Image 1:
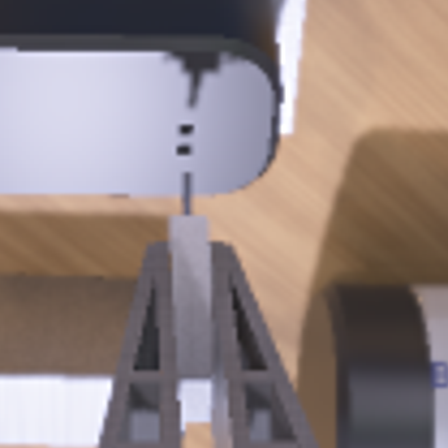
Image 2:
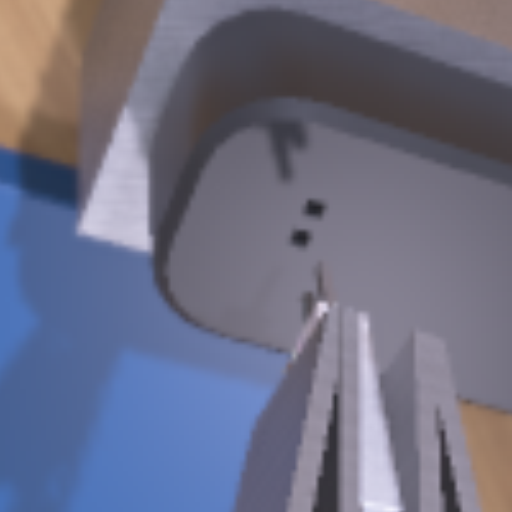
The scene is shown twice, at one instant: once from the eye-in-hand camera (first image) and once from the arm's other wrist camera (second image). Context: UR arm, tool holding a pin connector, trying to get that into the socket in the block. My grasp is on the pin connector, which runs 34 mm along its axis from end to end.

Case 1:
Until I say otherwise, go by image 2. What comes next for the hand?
It's lined up and straight, so slide it straight in.
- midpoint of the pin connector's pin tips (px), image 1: (186, 186)
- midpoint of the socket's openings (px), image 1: (185, 139)
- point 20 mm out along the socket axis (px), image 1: (188, 248)
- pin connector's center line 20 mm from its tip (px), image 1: (189, 303)
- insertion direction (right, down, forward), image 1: [0.02, -0.69, 0.72]
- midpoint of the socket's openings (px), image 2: (307, 224)
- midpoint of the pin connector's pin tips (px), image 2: (315, 281)
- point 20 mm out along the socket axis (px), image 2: (326, 353)
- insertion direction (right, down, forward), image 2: [-0.14, -0.66, 0.73]
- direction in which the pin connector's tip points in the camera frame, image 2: [-0.14, -0.66, 0.74]
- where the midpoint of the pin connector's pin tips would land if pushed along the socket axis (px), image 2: (306, 225)
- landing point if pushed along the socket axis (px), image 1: (185, 138)
